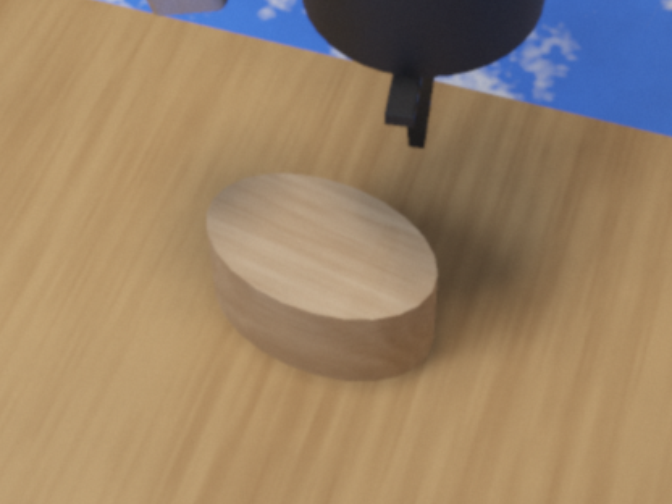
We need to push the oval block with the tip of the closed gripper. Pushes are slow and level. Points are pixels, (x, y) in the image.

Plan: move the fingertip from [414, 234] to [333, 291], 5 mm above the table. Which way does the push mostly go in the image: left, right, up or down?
left

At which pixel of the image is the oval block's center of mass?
[321, 276]

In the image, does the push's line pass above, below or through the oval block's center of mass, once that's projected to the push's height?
Through it

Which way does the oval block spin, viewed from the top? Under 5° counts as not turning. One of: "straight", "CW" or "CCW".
straight
